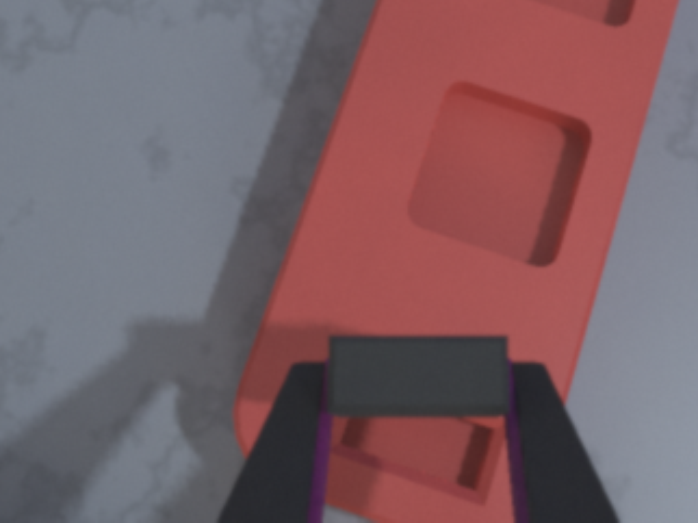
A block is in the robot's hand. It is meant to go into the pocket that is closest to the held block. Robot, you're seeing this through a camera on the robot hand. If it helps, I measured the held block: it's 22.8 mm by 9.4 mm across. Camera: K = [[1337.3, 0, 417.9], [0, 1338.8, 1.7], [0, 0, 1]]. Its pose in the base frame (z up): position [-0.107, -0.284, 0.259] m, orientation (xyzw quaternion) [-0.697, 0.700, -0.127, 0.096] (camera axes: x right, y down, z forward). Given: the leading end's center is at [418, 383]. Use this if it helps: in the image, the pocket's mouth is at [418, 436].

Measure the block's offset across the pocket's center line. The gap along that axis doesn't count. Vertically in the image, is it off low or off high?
High
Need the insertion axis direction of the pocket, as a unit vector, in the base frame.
[0.00, 0.00, -1.00]
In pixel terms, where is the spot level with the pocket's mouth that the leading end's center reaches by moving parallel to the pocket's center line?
[410, 390]
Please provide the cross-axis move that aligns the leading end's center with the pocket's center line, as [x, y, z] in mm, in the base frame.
[-7.2, -1.2, 0.0]
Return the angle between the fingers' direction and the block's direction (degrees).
37
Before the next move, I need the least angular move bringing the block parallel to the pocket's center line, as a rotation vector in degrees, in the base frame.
[2, 0, 0]
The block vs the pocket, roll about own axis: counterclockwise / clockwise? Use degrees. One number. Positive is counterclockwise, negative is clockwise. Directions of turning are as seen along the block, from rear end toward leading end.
18
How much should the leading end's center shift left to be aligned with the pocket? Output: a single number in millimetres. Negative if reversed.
-1.2
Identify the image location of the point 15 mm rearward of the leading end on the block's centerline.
[418, 377]
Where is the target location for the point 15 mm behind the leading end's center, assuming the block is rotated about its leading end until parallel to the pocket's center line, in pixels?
[423, 378]
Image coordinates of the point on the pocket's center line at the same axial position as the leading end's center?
[427, 435]
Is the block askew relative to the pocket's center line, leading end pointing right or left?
right
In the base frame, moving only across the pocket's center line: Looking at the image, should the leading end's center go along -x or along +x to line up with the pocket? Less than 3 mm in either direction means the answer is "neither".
-x
